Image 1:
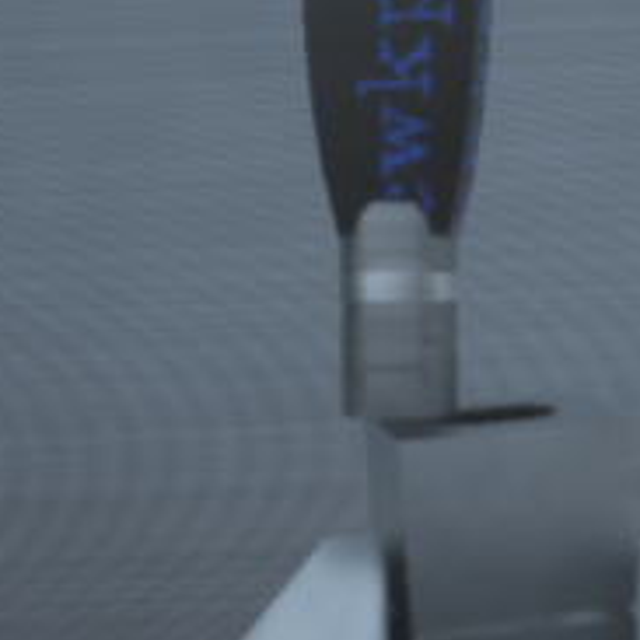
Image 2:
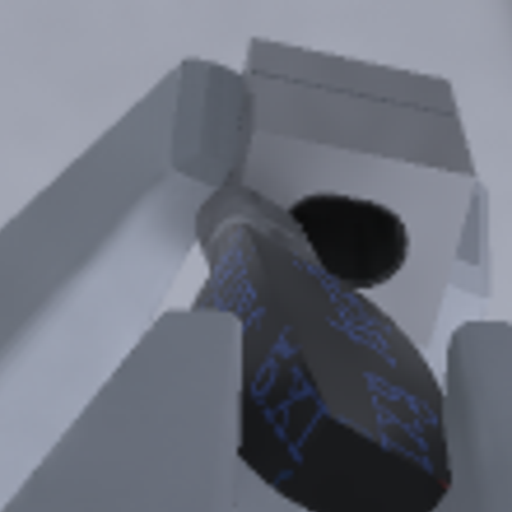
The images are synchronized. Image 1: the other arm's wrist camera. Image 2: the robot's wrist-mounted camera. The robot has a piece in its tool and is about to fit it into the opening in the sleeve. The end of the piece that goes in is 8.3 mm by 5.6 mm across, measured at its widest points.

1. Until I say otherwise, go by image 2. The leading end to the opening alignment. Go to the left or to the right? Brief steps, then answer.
Leading end at x=249, y=232, opening at x=343, y=241
Gap along the axis ≈ 0.6 mm
Pushed straight in, it lands at x=249, y=229
Its miss has a component of 92.9 px to the left
Scale that way ≈ 13.9 px/mm
Offset = 92.9 / 13.9 = 6.7 mm
Final answer: right

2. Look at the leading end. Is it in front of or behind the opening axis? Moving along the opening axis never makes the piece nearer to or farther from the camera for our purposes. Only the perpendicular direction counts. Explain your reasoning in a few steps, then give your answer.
Image 2: leading end at x=249, y=232, opening at x=343, y=241
Image 1: leading end at x=399, y=416, opening at x=492, y=414
Let g be the gap along the axis, d the offset away from image 2's camera, and s the offset to the right in image 2
s ≈ -6.7 mm
In image 2 it looks -1.5 mm out along the axis: 0.37 g + 0.93 d + 0.05 s = -1.5
In image 1 it looks 0.2 mm out along the axis: 0.99 g - 0.15 d + 0.09 s = 0.2
Solving: g = 0.6 mm, d = -1.5 mm
Final answer: in front

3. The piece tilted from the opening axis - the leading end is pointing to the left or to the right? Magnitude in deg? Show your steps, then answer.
Leading end at x=249, y=232
30 mm back along its center line: x=309, y=366
If it were straight, that would be at x=253, y=412
The difference has a component of 59.7 px to the right
At about 16.72 px/mm, that's 59.7 / 16.72 = 3.6 mm
Its back end leans asin(3.6 / 30) = 7° that way, so its leading end points to the left
Final answer: 7° left

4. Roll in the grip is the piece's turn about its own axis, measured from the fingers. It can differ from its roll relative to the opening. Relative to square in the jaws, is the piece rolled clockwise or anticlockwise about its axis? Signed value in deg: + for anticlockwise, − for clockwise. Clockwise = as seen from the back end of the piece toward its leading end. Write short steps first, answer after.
Across its leading end, its midline runs from x=229, y=262 to x=269, y=201
Square in the fingers, that would run from x=247, y=268 to x=250, y=196
So it's rolled about 31° clockwise
Final answer: -31

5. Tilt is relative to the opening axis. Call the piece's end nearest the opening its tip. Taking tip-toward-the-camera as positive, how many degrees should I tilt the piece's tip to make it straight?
5 degrees

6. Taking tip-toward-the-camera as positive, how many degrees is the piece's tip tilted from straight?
-5 degrees

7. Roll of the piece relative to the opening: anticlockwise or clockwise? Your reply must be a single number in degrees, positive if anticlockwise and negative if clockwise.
-21

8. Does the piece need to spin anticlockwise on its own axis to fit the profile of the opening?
yes
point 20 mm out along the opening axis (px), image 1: x=476, y=125
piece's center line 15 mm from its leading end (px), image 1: x=399, y=198
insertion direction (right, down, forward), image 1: [0.06, 0.96, 0.27]
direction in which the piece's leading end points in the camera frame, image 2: [-0.12, -0.33, 0.93]
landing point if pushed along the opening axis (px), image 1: x=400, y=424

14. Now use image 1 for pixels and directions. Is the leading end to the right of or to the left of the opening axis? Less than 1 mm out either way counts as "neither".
left

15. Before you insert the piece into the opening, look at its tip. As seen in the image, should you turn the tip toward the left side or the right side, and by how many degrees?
The right side, 4 degrees
